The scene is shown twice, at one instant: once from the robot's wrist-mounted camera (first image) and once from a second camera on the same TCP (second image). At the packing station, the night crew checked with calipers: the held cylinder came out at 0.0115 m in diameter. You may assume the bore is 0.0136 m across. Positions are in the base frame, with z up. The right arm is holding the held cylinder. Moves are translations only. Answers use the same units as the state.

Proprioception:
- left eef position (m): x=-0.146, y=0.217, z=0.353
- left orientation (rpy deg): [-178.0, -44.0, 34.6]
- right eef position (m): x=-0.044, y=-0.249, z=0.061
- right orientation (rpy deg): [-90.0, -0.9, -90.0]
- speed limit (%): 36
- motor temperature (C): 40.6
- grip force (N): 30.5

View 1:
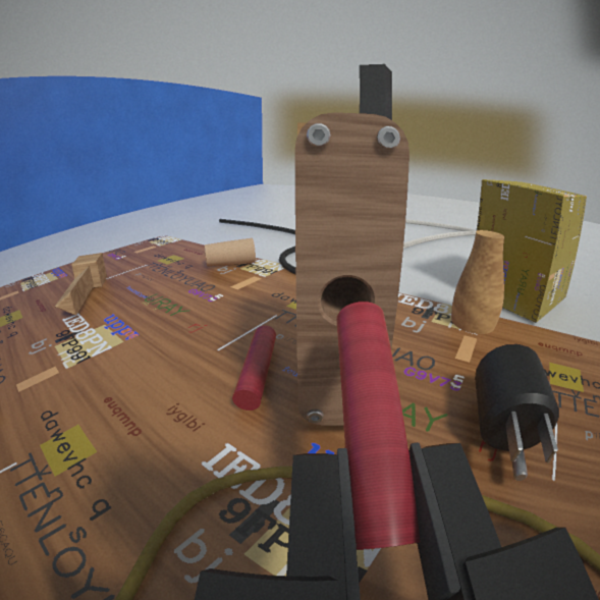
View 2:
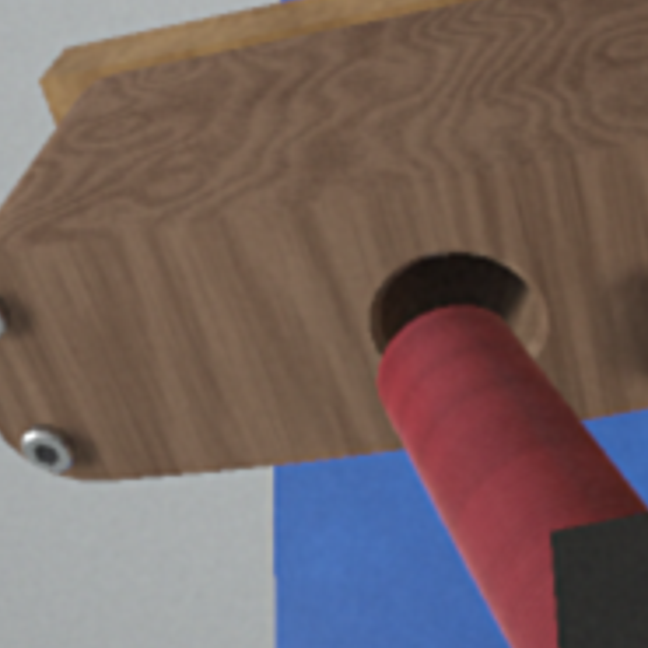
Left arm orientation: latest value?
[-178.0, -44.0, 34.6]
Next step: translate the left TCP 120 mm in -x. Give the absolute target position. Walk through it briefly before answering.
Now at x=-0.146, y=0.217, z=0.353
Move by x=-0.120, y=0.000, z=0.000
x: -0.146 - 0.120 = -0.266
y: 0.217 + 0.000 = 0.217
z: 0.353 + 0.000 = 0.353
Answer: x=-0.266, y=0.217, z=0.353
